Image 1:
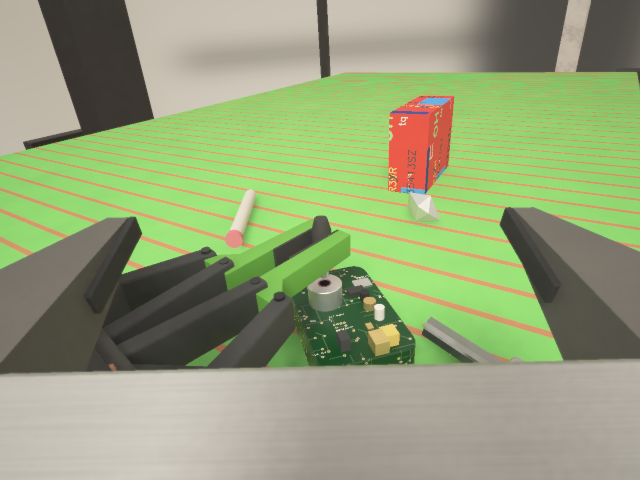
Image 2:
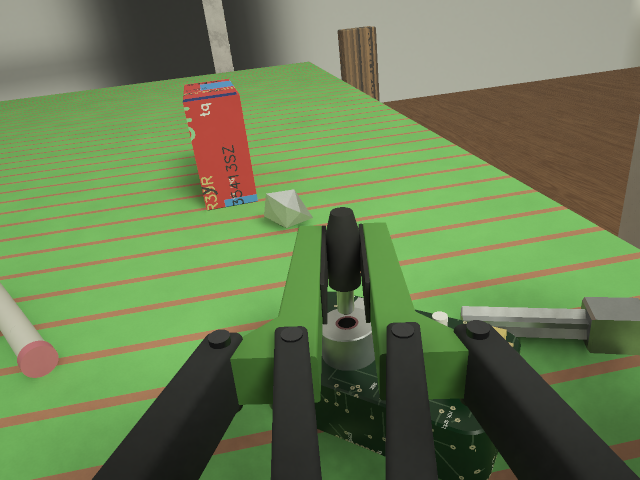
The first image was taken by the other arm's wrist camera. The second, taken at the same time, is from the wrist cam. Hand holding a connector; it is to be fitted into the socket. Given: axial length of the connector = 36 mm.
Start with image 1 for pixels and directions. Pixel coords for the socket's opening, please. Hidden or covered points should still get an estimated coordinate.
(324, 283)
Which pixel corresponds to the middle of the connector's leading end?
(324, 276)
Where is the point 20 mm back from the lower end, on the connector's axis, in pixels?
(322, 245)
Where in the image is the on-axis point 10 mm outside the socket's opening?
(323, 267)
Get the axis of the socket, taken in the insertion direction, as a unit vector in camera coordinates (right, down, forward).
[0.06, 0.88, 0.47]
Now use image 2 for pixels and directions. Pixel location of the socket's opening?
(346, 322)
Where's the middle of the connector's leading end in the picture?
(346, 311)
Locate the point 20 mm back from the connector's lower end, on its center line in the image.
(343, 258)
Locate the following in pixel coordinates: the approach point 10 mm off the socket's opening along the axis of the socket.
(344, 297)
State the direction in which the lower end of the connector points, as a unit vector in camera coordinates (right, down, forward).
[0.06, 0.88, 0.46]
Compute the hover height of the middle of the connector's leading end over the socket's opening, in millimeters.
5
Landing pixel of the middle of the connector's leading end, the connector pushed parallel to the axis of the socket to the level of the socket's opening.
(347, 322)
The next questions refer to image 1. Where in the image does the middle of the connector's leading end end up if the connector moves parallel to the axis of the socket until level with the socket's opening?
(324, 283)
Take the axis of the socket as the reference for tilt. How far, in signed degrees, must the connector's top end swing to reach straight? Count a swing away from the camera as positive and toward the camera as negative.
+3°
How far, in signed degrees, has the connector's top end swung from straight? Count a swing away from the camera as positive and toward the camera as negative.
-3°
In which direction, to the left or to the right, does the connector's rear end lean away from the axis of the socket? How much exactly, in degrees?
0 deg
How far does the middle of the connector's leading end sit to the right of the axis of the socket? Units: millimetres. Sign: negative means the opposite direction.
0
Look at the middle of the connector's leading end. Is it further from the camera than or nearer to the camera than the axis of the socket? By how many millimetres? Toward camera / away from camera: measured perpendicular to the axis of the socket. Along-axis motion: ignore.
0 mm
